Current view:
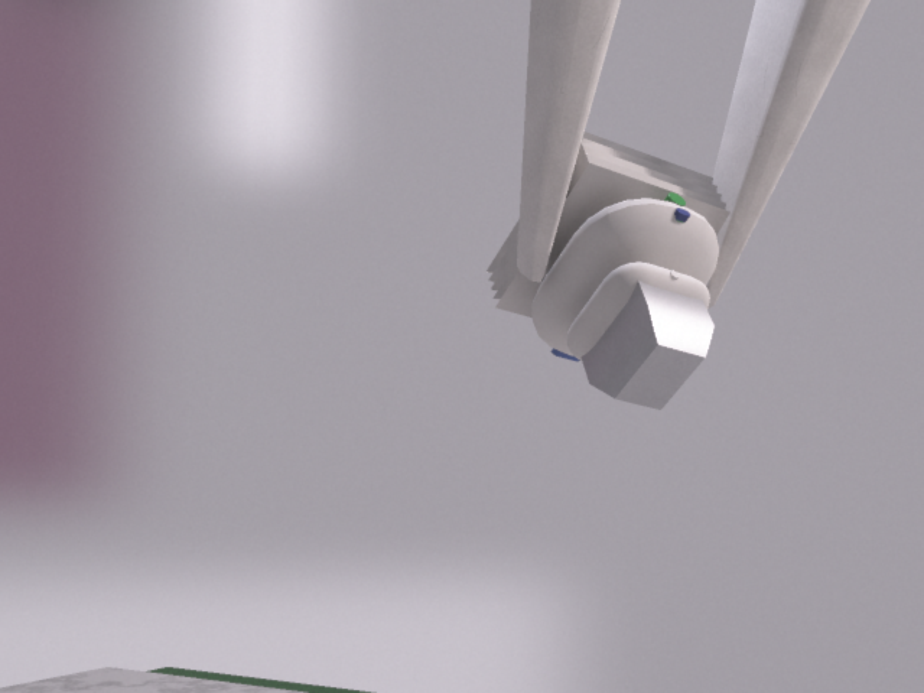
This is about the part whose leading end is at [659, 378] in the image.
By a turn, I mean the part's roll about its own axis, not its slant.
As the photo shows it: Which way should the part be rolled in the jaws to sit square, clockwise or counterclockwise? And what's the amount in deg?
8 degrees counterclockwise

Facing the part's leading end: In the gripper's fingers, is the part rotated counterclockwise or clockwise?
clockwise
